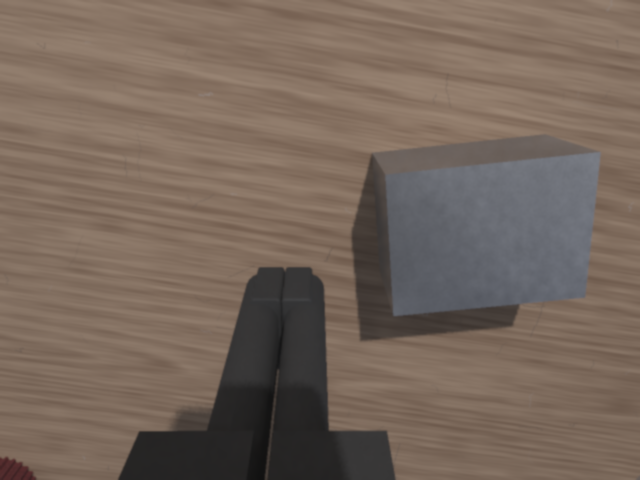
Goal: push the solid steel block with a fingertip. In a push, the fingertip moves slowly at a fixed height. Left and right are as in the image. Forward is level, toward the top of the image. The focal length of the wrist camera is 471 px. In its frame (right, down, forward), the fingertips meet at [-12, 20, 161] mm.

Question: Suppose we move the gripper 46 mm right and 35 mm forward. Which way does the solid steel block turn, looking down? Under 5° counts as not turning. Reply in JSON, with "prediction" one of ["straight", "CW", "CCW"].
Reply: {"prediction": "CW"}

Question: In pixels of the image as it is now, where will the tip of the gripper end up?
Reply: [428, 199]

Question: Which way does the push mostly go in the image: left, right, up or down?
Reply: right

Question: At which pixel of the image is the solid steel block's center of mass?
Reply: [472, 221]

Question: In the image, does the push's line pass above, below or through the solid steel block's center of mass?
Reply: Above it

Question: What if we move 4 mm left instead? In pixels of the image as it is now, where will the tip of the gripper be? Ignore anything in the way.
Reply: [274, 299]

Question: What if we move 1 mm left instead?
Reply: [284, 299]
